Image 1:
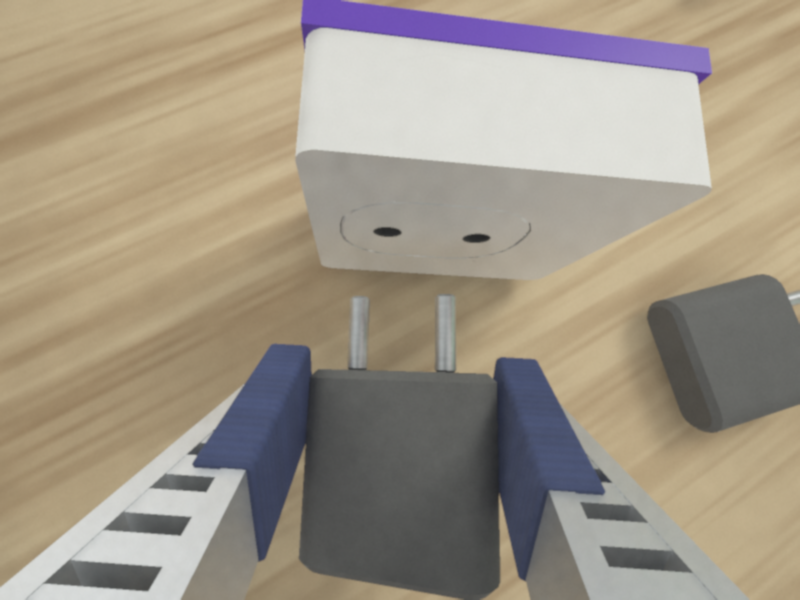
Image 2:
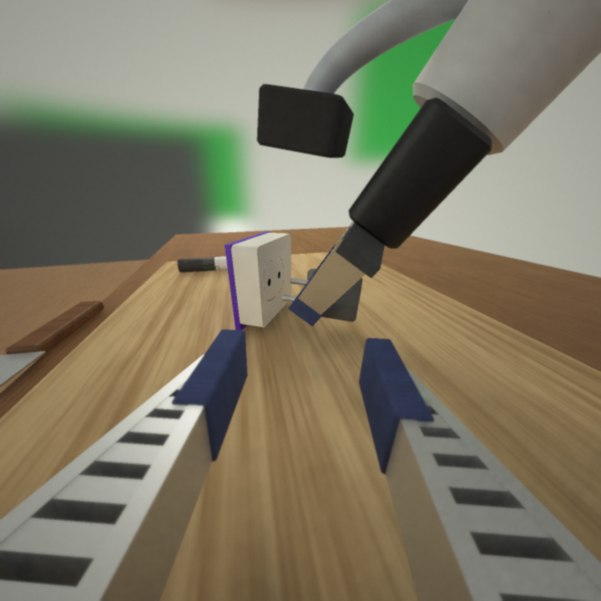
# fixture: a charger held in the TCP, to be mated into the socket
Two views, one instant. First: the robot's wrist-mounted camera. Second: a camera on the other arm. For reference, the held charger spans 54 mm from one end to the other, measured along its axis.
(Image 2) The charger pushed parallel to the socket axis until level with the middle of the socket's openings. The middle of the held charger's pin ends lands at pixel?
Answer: (271, 287)

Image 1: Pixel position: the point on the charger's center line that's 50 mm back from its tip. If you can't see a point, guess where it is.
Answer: (396, 550)

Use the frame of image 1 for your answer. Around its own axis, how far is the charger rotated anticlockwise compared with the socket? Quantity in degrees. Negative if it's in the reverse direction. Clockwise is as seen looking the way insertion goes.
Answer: 22

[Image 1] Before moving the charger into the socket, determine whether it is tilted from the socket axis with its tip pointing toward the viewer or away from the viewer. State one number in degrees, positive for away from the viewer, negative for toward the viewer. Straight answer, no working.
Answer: -1

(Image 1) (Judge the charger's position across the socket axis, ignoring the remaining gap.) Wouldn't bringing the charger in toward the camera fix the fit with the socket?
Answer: Yes

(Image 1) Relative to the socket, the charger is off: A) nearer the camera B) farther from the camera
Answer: B

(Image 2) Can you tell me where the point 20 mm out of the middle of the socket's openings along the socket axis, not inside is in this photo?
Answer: (298, 281)

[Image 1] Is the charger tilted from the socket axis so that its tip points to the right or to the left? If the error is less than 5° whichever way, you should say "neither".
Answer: neither

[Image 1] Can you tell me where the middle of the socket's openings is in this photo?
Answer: (432, 235)

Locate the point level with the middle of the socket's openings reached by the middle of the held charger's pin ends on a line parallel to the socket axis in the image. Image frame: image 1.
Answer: (403, 241)

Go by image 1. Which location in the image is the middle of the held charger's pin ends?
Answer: (401, 296)

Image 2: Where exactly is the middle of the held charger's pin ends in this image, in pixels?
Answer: (286, 288)

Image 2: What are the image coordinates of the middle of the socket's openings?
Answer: (274, 278)

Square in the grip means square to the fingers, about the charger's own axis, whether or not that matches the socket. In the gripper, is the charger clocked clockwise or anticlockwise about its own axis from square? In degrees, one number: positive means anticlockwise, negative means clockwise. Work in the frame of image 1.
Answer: 15

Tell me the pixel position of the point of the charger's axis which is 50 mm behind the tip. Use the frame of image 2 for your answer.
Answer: (353, 297)

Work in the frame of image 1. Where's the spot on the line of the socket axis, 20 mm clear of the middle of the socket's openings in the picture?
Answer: (430, 330)
